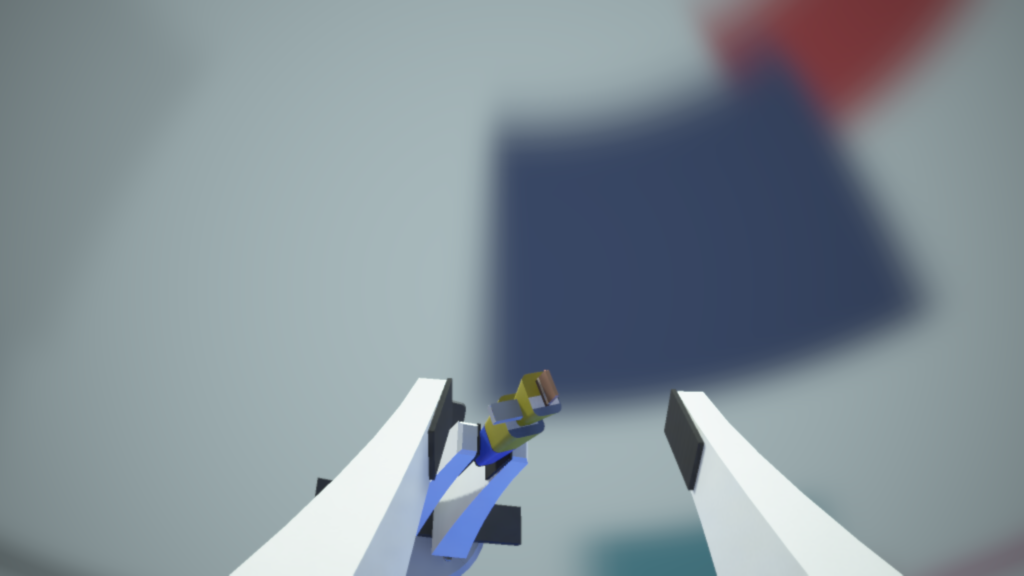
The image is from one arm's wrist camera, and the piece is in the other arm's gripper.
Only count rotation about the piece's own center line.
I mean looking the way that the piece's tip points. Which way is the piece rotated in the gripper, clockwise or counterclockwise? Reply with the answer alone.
Clockwise
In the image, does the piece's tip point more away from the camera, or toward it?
Toward
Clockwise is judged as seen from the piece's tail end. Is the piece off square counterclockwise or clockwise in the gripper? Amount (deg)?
Clockwise, 21°
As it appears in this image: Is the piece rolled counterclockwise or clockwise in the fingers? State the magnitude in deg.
Counterclockwise, 21°
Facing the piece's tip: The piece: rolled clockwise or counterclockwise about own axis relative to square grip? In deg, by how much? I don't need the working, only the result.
Counterclockwise, 21°
